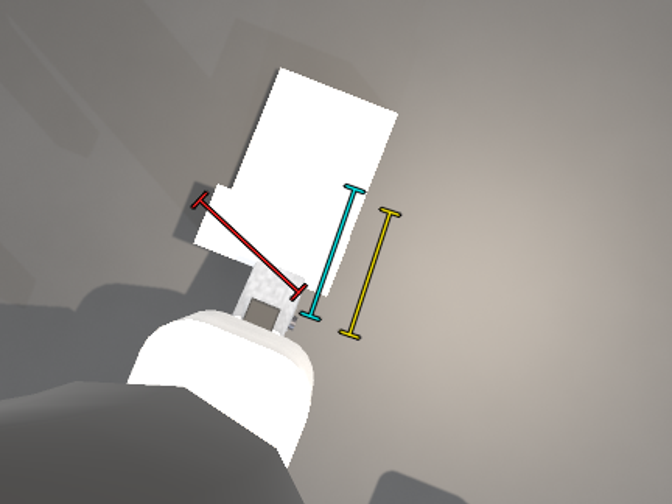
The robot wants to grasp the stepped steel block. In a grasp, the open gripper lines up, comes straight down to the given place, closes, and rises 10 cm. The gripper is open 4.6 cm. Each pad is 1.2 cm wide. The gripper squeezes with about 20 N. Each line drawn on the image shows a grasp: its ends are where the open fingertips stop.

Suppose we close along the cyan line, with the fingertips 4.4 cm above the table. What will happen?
It's held firmly, and lifts cleanly.
